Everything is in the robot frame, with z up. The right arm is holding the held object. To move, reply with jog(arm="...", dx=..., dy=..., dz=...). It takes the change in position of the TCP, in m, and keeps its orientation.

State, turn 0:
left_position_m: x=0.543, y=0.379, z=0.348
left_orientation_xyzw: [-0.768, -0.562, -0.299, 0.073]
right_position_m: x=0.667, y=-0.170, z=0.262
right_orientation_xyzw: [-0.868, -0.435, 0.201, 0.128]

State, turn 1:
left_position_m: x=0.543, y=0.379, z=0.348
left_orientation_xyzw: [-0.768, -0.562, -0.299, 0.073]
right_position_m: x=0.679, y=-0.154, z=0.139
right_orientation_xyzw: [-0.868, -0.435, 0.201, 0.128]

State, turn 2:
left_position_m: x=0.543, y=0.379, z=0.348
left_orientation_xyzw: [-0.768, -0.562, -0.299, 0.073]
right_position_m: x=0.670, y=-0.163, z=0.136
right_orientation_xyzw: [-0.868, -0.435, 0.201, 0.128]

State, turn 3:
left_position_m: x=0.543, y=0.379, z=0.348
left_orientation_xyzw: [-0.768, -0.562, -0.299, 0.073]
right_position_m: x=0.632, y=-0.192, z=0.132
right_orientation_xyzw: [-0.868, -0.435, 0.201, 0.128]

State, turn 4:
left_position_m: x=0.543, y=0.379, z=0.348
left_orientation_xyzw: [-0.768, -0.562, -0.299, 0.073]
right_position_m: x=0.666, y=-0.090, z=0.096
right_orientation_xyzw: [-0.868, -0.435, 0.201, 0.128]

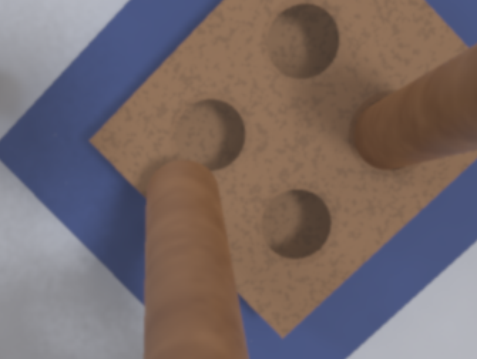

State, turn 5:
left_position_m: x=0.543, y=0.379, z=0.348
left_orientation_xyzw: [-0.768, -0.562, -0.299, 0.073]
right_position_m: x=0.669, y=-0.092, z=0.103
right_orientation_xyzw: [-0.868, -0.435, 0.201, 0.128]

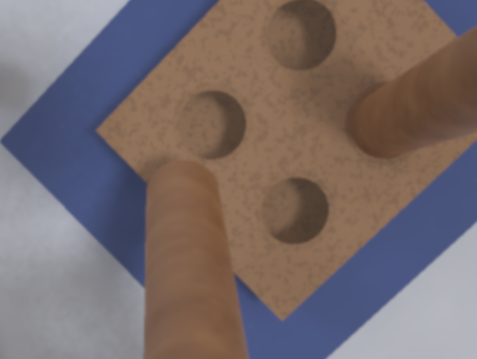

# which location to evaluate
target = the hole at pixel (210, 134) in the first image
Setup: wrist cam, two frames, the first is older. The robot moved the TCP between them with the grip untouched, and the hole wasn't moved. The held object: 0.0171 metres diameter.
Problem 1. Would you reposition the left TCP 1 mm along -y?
jog(arm="left", dx=0.000, dy=-0.001, dz=0.000)
